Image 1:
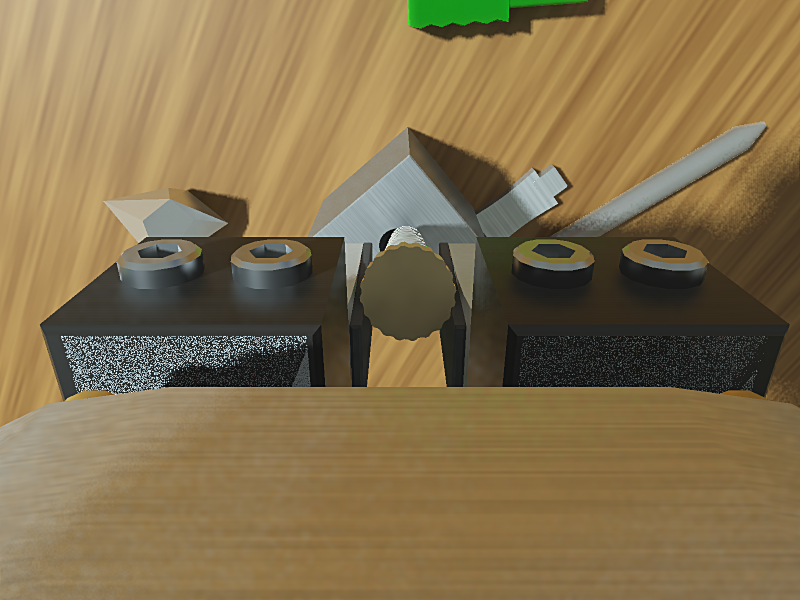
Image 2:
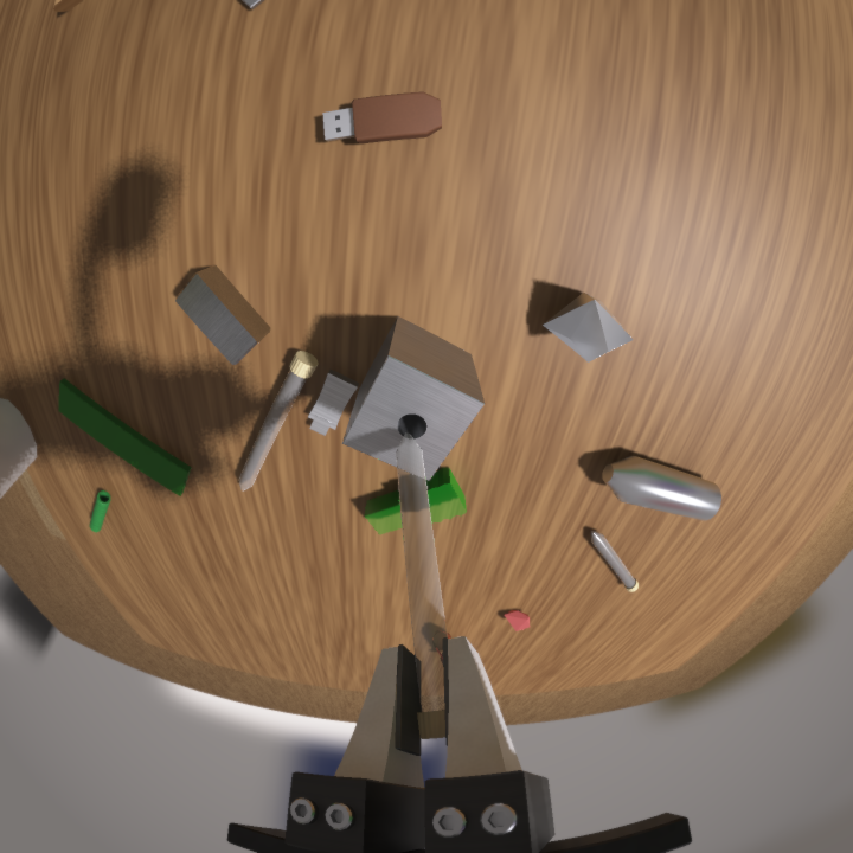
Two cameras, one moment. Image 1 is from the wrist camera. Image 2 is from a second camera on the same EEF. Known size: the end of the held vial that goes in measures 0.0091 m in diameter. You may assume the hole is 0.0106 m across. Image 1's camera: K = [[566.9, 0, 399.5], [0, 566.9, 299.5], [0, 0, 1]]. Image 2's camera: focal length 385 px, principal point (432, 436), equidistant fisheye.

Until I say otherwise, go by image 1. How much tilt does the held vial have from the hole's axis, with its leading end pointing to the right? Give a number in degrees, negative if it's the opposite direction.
0

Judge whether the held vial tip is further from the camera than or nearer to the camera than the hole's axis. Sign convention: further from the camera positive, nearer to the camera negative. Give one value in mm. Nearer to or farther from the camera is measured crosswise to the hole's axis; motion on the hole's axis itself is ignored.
-2

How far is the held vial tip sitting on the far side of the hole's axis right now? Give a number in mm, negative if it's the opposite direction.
-2

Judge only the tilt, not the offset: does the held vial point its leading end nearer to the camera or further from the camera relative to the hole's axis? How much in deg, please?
16° further

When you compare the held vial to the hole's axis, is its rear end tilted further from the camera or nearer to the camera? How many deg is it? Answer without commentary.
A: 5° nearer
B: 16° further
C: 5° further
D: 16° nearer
D

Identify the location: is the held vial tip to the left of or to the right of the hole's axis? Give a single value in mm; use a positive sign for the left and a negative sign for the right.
-3

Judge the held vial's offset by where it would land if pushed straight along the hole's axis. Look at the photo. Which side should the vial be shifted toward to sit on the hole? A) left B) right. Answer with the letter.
A

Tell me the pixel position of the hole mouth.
(397, 245)

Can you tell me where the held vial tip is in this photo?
(406, 240)

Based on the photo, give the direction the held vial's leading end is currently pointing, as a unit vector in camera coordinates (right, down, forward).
[0.01, -0.17, 0.99]

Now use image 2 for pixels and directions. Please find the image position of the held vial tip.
(407, 435)

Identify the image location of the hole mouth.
(412, 426)

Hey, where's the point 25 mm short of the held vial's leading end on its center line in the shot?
(413, 493)

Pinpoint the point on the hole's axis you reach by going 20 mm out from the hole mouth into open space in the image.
(410, 461)

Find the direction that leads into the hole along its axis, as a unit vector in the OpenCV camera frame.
[-0.01, -0.56, 0.83]

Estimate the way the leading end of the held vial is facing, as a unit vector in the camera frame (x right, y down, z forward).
[-0.12, -0.75, 0.65]

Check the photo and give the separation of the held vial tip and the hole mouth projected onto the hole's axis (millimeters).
1

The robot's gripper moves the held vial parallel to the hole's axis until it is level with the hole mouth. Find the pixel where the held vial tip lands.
(407, 433)

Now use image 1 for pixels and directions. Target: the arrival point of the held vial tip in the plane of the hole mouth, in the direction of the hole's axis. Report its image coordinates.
(406, 239)

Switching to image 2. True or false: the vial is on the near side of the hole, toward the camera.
False

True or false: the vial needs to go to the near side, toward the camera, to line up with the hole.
True

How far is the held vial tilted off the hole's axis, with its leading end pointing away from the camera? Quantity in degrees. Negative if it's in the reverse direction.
-15

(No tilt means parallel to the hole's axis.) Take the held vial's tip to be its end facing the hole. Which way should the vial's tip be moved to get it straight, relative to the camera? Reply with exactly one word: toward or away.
away
